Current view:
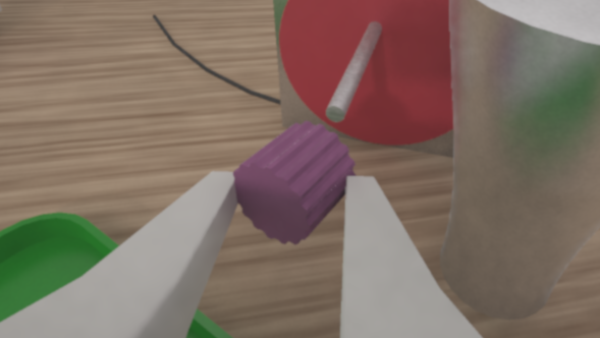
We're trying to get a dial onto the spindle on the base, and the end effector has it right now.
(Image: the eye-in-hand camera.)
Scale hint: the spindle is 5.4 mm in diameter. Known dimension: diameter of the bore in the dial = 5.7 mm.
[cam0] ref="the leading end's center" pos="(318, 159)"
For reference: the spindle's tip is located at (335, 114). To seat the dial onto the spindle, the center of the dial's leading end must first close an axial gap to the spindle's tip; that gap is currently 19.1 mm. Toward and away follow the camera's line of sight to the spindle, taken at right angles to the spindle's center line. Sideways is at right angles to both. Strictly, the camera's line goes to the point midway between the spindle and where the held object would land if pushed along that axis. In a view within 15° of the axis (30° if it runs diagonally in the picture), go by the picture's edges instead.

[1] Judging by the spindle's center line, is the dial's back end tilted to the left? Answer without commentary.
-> Yes
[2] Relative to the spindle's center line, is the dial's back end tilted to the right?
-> No
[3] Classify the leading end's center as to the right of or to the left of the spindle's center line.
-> Right
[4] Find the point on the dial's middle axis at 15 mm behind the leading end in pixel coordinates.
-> (280, 195)
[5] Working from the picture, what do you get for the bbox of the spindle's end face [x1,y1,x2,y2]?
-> [325, 106, 344, 121]
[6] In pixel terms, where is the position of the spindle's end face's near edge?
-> (338, 107)
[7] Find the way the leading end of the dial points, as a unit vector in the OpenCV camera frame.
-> [0.50, -0.45, 0.74]
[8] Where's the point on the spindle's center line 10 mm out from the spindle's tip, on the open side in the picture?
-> (324, 135)
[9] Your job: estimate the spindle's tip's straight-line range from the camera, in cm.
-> 12.1 cm
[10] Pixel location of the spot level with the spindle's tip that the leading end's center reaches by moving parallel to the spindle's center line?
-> (339, 114)
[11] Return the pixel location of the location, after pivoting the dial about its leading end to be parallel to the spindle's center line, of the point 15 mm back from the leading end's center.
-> (298, 204)
